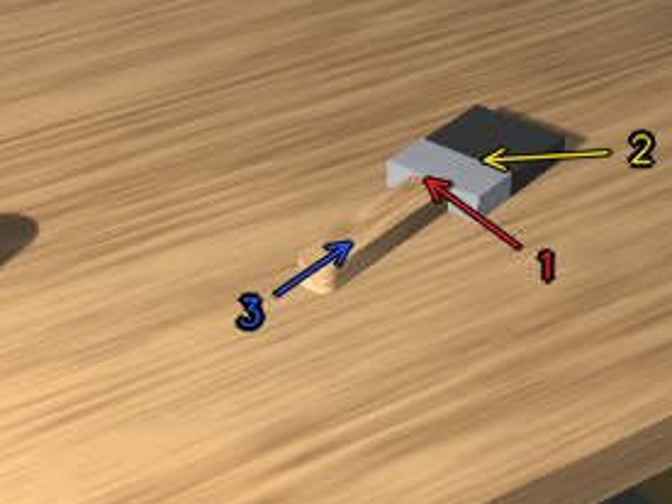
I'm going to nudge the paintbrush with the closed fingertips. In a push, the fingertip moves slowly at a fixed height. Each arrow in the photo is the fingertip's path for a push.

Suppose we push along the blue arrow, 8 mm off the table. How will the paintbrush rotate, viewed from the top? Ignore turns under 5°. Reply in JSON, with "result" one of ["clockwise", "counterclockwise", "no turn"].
{"result": "no turn"}
